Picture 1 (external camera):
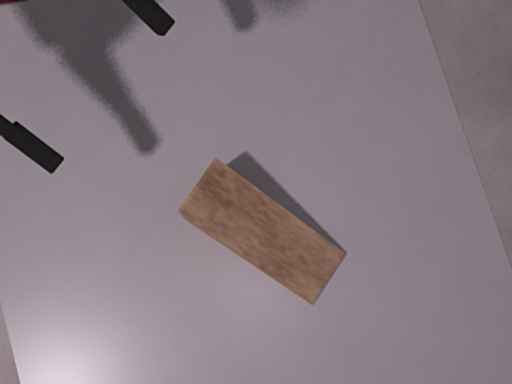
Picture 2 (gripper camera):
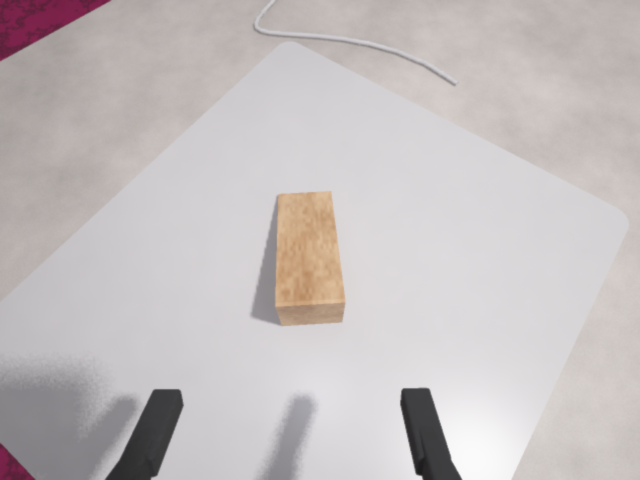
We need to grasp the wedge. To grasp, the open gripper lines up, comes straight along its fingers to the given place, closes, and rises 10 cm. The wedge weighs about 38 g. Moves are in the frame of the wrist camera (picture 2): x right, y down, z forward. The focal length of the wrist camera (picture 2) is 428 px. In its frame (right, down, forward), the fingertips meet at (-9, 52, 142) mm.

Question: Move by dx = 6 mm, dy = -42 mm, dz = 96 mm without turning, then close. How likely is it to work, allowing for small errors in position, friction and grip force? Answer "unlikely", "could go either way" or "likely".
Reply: likely

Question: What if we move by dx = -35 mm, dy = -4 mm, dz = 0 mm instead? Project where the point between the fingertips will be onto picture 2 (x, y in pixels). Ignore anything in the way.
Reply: (187, 385)

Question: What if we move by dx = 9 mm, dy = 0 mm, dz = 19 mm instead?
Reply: (319, 378)

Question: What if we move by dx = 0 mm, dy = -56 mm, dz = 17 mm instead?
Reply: (294, 229)

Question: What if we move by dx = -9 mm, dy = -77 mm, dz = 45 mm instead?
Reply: (278, 182)

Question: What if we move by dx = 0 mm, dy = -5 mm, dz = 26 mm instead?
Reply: (296, 359)

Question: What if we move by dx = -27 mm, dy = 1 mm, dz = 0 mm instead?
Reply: (209, 400)
